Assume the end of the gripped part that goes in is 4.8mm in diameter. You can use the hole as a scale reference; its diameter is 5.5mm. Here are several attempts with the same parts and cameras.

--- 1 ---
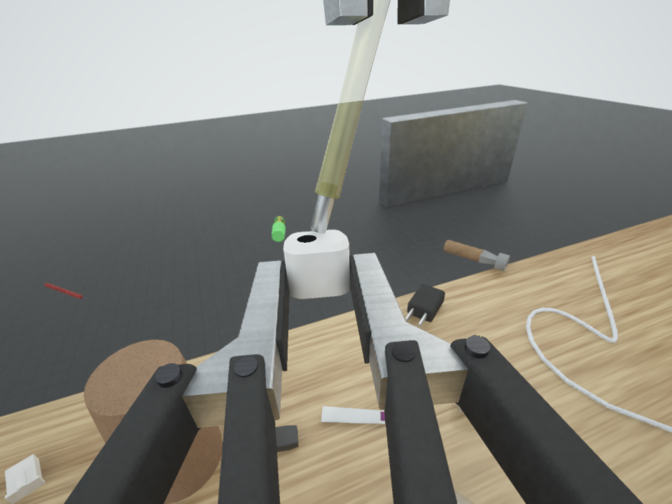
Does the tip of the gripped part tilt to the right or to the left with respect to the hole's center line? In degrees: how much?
Left, 18°

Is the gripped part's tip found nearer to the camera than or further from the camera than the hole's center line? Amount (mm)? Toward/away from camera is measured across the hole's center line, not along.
Further, 3.7 mm
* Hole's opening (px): (306, 238)
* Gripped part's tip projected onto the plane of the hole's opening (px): (318, 233)

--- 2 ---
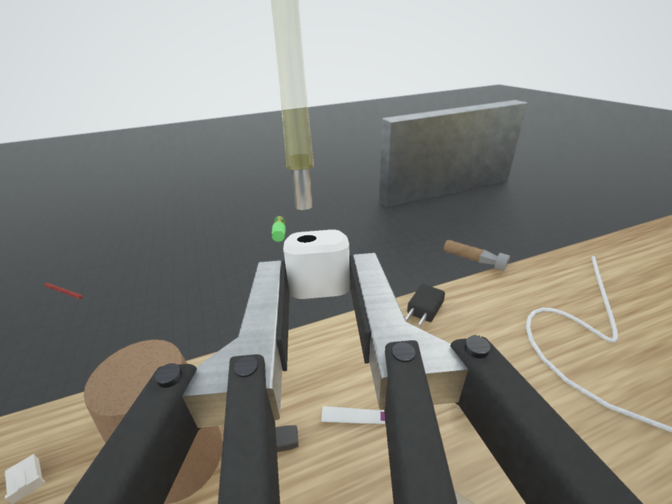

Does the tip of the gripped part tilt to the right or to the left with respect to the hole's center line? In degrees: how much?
0°

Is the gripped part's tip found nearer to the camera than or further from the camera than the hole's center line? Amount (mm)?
0.0 mm
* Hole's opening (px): (306, 238)
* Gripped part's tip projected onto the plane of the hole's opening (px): (306, 238)

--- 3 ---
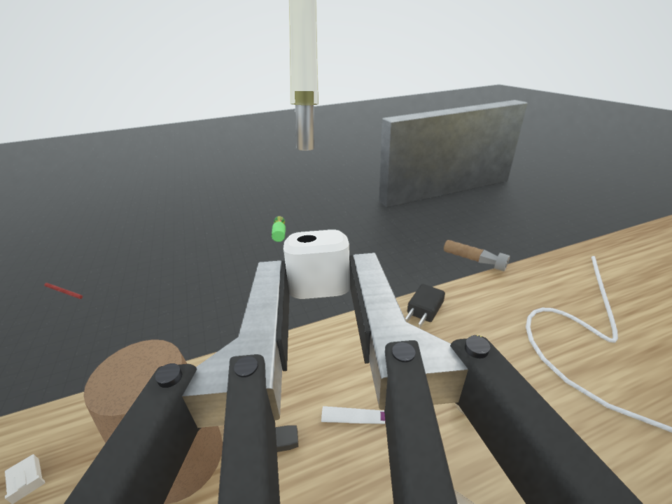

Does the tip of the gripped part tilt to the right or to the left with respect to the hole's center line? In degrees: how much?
Left, 4°

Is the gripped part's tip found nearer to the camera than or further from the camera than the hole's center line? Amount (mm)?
Further, 3.9 mm
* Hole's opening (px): (306, 238)
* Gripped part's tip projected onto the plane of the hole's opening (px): (312, 233)

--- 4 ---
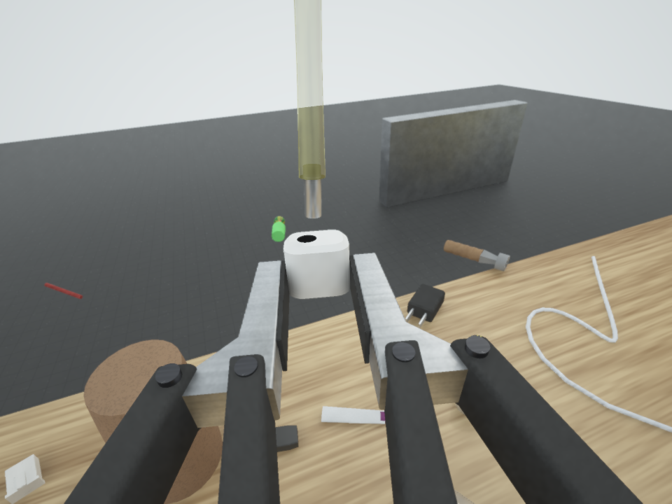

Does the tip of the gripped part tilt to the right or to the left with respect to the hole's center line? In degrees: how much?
Left, 3°

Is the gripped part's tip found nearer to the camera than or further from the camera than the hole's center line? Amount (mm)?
Further, 0.6 mm
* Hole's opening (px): (306, 238)
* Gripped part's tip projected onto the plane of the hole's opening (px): (314, 237)

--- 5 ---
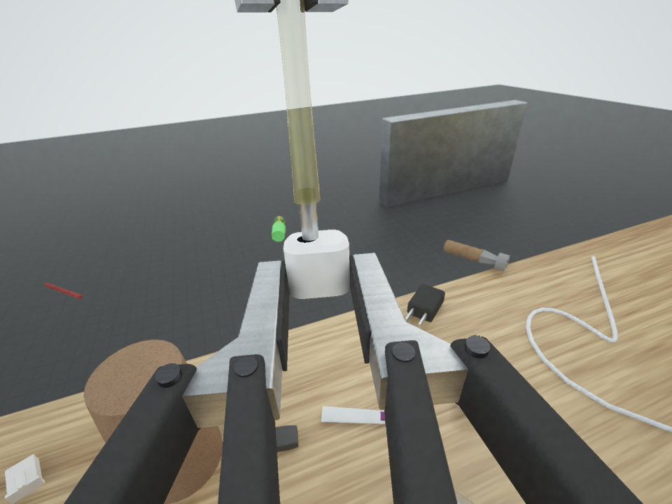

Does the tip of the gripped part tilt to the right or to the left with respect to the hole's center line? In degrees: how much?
0°

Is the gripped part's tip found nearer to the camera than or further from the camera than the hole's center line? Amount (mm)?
Further, 0.2 mm
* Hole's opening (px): (306, 238)
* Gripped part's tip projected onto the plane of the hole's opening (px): (310, 238)

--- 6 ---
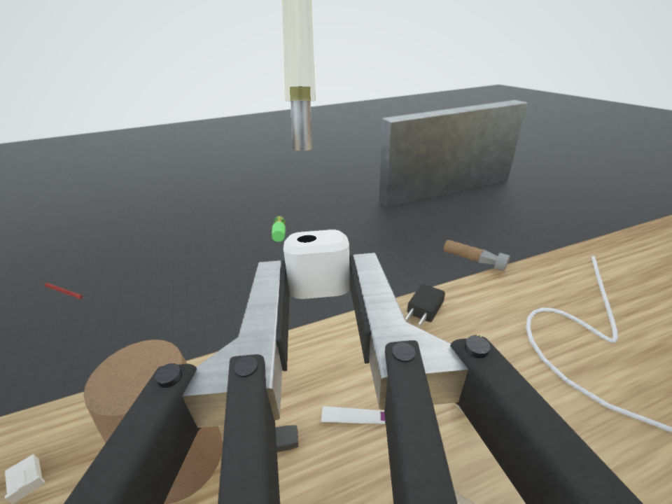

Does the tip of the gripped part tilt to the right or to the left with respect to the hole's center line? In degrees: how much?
Left, 3°

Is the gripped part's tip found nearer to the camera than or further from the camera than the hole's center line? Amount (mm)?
Nearer, 3.7 mm
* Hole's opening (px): (306, 238)
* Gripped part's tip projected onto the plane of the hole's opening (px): (310, 243)
